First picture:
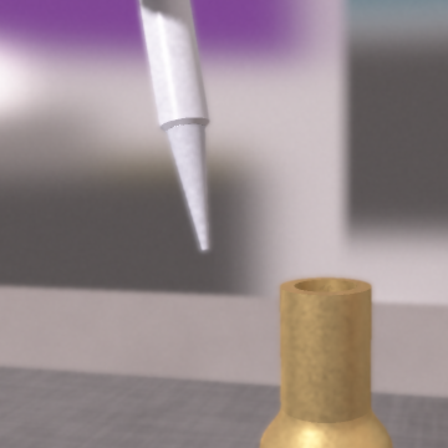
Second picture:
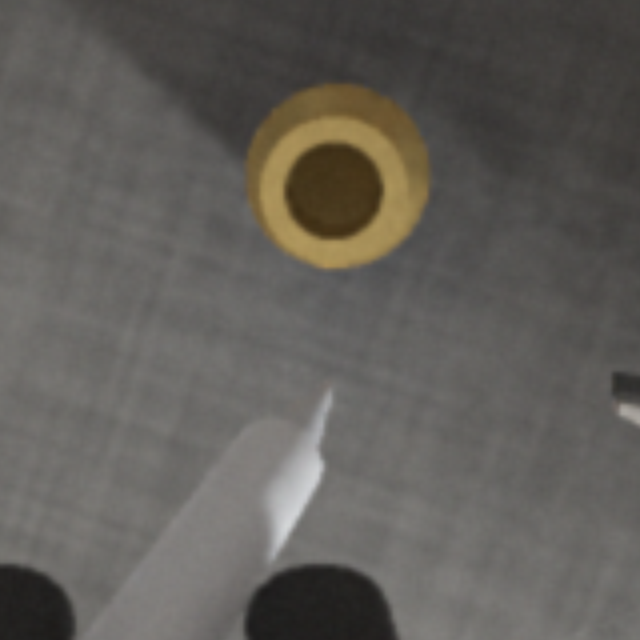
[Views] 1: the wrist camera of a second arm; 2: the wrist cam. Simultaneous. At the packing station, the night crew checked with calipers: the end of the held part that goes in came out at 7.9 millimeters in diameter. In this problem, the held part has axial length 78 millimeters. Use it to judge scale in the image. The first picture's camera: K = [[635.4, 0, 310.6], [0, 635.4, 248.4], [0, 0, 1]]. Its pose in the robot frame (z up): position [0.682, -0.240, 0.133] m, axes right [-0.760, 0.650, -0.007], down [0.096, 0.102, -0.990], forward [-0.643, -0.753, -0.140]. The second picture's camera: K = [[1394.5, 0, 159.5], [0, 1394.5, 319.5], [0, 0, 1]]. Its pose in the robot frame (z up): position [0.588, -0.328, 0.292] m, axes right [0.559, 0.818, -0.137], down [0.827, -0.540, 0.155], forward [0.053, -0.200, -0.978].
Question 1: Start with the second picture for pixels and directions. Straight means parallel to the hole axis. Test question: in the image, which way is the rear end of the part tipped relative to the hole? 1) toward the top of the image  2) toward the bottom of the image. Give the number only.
2
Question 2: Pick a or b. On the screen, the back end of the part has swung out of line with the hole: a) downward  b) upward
a
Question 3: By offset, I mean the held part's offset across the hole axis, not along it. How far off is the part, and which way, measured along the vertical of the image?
24.3 mm toward the bottom
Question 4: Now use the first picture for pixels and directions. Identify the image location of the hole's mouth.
(325, 285)
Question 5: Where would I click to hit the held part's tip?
(205, 249)
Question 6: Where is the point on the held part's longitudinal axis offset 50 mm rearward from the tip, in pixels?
(166, 9)
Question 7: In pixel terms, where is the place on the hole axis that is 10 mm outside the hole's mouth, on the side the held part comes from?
(325, 237)
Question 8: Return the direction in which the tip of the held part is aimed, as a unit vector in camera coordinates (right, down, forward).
[0.17, 0.98, -0.04]
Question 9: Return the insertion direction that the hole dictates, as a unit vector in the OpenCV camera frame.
[0.01, 0.99, 0.14]
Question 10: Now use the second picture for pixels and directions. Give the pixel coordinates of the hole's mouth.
(333, 191)
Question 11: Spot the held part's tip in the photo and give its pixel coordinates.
(327, 385)
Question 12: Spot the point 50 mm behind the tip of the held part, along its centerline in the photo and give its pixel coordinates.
(212, 556)
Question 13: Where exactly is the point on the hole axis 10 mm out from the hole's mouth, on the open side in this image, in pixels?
(332, 196)
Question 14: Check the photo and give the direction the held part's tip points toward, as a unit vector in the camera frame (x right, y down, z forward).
[0.33, -0.29, 0.90]
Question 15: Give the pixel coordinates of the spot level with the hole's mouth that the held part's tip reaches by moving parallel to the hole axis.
(328, 373)
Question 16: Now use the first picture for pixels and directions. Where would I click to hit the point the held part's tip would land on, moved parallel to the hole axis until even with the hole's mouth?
(206, 288)
